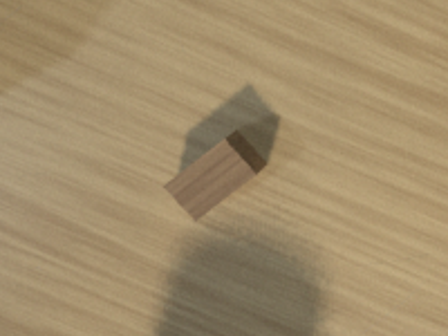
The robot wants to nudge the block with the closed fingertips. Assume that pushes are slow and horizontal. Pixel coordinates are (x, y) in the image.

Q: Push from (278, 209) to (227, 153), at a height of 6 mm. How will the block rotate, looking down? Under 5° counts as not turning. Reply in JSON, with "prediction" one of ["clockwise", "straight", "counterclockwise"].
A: {"prediction": "counterclockwise"}
